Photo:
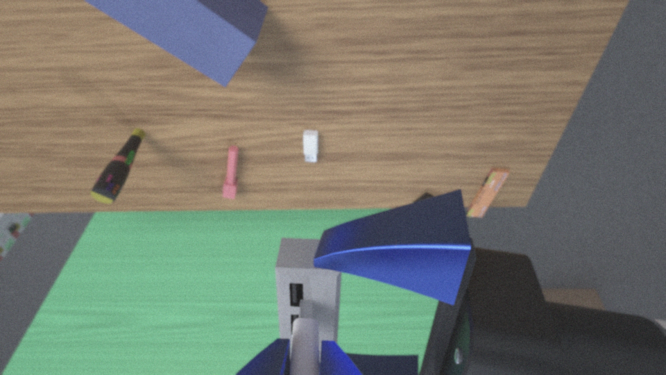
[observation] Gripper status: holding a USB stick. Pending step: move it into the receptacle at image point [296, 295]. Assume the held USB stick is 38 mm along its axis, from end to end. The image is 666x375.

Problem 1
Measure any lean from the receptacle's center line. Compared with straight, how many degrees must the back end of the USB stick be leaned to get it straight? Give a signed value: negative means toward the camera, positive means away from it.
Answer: +15°
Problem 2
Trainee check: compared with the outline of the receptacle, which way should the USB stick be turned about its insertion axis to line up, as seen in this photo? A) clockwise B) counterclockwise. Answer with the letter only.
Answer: B
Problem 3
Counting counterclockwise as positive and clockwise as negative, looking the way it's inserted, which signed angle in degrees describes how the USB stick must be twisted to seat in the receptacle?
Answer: 5°
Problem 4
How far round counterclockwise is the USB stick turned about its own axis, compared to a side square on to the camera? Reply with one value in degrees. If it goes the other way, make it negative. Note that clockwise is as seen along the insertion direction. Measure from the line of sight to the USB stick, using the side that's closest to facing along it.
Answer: -4
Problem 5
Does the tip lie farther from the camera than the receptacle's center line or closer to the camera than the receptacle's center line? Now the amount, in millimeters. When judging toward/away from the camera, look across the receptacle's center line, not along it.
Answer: farther, 7.2 mm
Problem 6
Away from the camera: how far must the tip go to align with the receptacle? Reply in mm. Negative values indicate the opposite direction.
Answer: -7.2
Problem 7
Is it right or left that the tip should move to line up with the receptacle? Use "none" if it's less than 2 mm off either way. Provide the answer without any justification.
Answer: left
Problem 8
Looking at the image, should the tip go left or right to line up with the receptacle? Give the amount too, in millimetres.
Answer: left, 4.0 mm
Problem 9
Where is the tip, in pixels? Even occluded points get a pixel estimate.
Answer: (305, 313)
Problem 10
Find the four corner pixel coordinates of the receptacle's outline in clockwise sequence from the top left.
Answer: (289, 282), (303, 283), (303, 307), (290, 306)
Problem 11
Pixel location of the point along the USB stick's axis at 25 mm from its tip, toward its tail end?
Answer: (304, 363)
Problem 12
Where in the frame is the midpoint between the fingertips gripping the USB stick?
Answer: (305, 359)
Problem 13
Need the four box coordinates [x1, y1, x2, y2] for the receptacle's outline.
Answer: [289, 282, 303, 307]
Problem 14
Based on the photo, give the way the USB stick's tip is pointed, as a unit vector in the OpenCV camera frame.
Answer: [-0.06, -0.31, 0.95]
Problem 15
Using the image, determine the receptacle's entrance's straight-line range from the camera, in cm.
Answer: 14.5 cm
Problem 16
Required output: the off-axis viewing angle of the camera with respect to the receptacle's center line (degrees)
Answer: 49 degrees
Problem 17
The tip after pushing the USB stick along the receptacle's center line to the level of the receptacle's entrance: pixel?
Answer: (305, 309)
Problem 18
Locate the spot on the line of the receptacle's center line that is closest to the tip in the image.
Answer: (296, 299)
